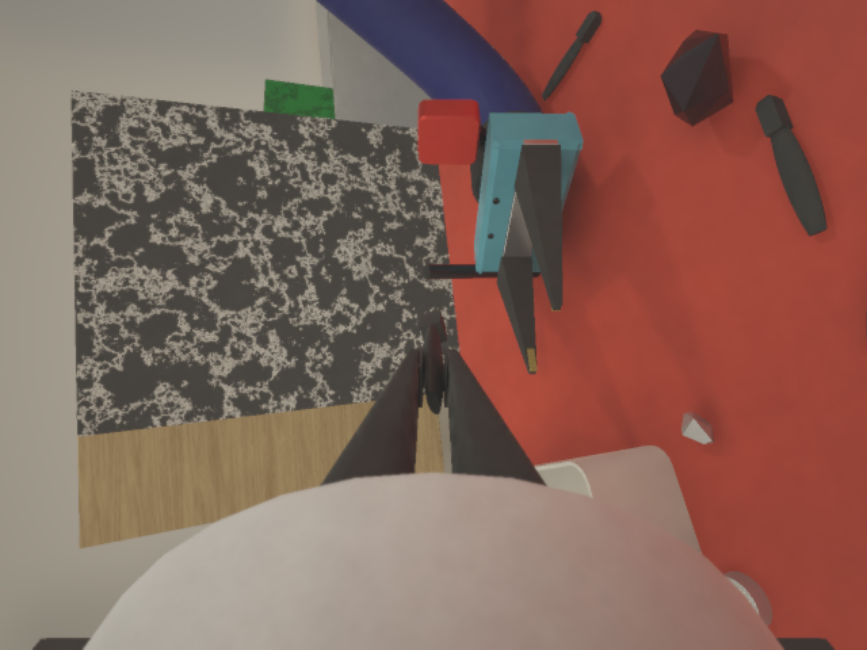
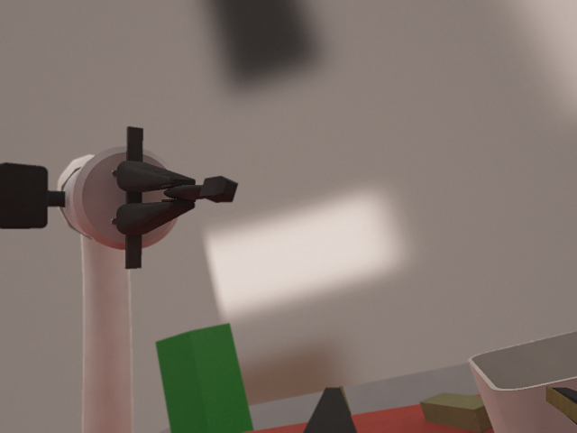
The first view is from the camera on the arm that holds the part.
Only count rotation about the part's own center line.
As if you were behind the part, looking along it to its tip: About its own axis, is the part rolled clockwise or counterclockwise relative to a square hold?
Counterclockwise

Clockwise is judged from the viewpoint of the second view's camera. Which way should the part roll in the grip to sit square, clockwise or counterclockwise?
Counterclockwise

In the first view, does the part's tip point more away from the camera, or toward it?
Away
